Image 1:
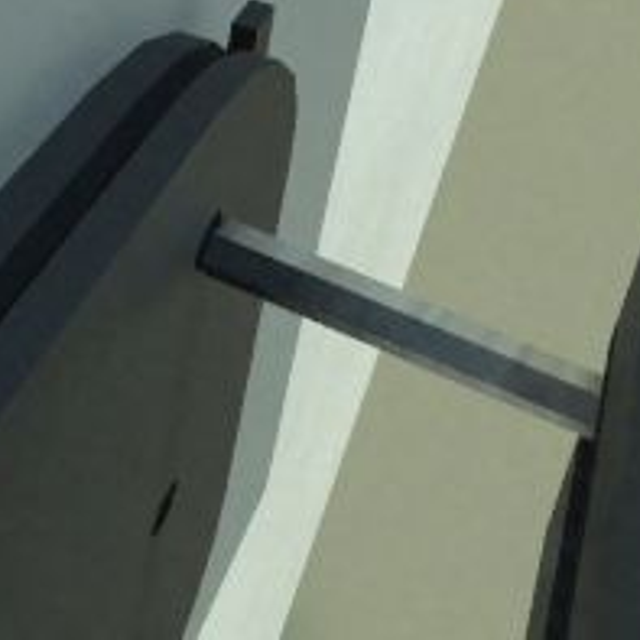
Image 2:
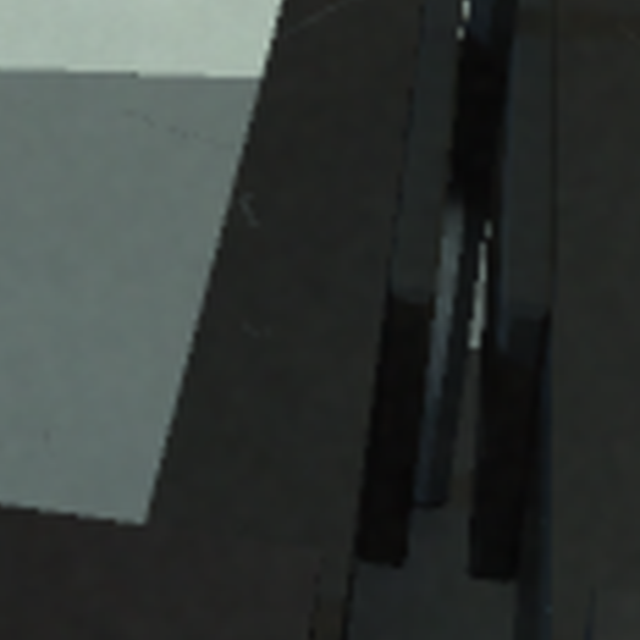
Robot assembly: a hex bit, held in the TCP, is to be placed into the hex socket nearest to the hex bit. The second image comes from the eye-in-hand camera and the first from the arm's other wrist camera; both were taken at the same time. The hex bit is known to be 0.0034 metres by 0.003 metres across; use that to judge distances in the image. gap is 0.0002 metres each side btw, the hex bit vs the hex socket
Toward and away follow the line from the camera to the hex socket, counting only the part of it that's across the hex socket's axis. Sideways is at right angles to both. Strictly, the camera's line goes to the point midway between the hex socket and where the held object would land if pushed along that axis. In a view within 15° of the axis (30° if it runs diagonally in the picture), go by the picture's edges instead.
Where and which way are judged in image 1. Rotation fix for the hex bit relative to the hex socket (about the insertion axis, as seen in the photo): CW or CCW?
CCW
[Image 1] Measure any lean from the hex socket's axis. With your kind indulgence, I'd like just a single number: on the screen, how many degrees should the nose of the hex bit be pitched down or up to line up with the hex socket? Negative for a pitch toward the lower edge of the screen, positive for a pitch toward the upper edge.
-6.9°
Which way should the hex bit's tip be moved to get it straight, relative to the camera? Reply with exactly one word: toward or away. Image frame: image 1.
toward
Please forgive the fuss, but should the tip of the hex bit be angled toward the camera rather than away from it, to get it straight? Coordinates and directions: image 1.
Yes
